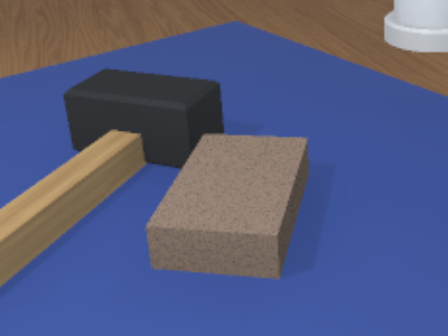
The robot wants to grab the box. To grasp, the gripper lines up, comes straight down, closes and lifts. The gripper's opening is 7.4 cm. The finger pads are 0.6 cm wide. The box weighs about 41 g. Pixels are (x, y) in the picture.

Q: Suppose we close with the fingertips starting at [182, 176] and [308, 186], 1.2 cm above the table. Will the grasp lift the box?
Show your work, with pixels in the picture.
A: Way in: clear.
The fingers overlap it by 1.2 cm from their tips.
Width at the pads: 6.4 cm
Once gripped, the pads press on it head-on.
Weight: about 41 g
Center of mass: [237, 197], 1.7 cm horizontally from the middle of where it's gripped
The pads can hold that.
Answer: Yes
